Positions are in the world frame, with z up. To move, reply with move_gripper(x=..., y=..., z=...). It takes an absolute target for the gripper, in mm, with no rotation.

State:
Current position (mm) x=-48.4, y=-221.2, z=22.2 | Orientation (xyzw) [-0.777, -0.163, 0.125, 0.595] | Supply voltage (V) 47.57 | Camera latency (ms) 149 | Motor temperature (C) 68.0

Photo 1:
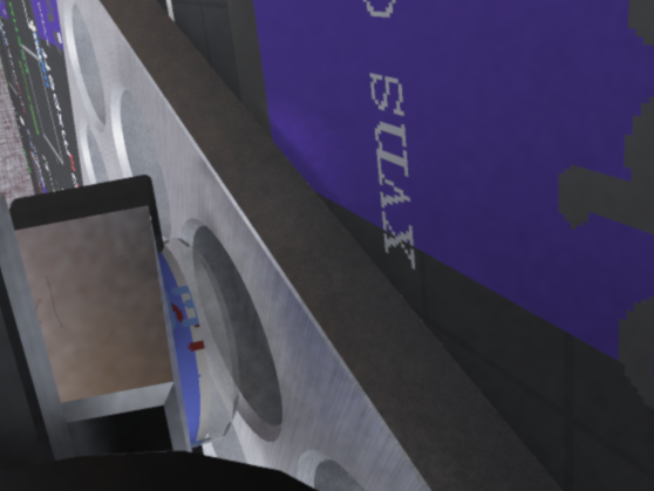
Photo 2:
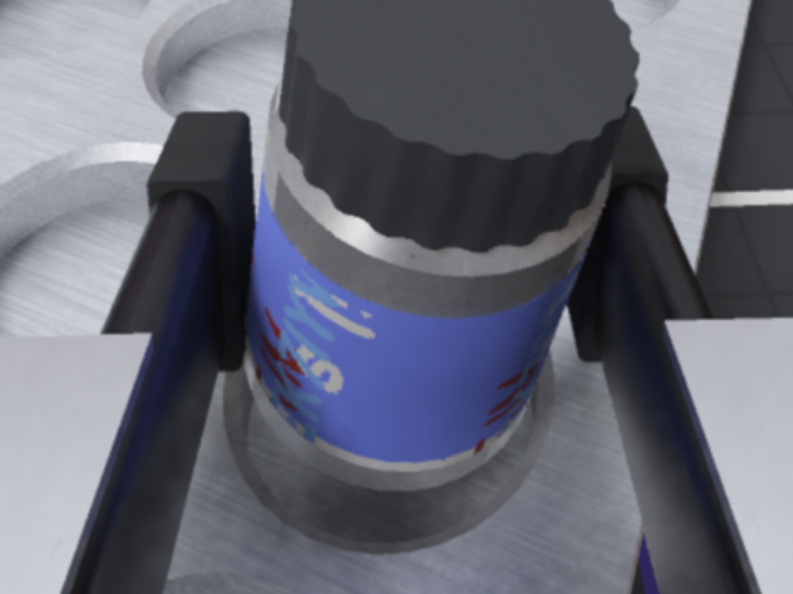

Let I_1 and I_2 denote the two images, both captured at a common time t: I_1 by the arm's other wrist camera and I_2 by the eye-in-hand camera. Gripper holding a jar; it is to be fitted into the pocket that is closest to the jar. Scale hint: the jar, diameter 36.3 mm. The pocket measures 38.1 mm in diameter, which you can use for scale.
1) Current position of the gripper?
x=-48.4, y=-221.2, z=22.2

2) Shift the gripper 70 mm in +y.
move_gripper(x=-48.4, y=-151.2, z=22.2)

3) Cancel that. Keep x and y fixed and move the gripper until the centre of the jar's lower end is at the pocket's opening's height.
move_gripper(x=-48.4, y=-221.2, z=17.6)
